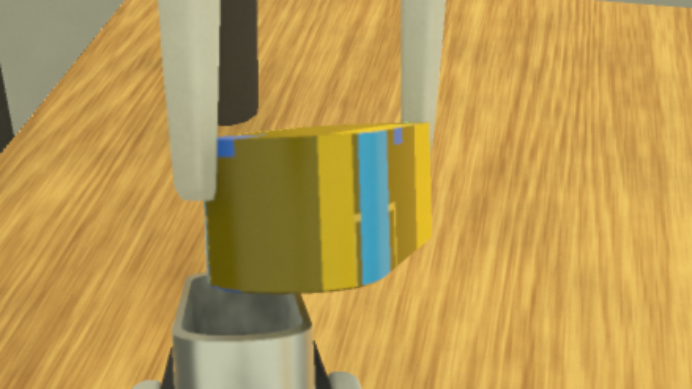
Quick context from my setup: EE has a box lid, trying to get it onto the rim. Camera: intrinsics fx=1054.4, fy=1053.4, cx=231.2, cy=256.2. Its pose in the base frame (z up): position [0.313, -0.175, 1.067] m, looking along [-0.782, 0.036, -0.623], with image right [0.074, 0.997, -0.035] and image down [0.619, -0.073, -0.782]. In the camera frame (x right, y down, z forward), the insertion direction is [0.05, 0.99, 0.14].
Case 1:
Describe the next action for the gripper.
Turn the box lid 19 deg counterclockwise, as seen from its rear end. Shift the box lid 14 mm left and 7 mm towards the camera. Then push it straight on.
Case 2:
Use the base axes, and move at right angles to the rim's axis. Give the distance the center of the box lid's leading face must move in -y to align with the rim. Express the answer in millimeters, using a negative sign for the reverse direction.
14
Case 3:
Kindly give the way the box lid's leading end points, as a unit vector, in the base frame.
[0.51, -0.02, -0.86]
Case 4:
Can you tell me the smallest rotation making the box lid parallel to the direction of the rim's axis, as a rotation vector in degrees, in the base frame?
[0, 0, 0]
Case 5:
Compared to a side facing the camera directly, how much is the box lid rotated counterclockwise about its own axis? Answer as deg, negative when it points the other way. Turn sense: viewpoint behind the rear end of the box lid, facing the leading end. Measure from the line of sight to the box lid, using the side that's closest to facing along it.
-14
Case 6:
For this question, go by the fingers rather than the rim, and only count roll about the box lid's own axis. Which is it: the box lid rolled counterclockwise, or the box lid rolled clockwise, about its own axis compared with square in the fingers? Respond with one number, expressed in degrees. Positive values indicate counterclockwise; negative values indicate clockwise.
15
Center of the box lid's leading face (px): x=333, y=257
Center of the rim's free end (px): x=240, y=298
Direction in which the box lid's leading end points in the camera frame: [0.05, 0.99, 0.14]
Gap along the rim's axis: 5 mm
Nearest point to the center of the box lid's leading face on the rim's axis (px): x=239, y=267
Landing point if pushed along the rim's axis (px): x=334, y=286
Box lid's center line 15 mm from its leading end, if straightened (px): x=329, y=156
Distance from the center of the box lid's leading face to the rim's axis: 15 mm
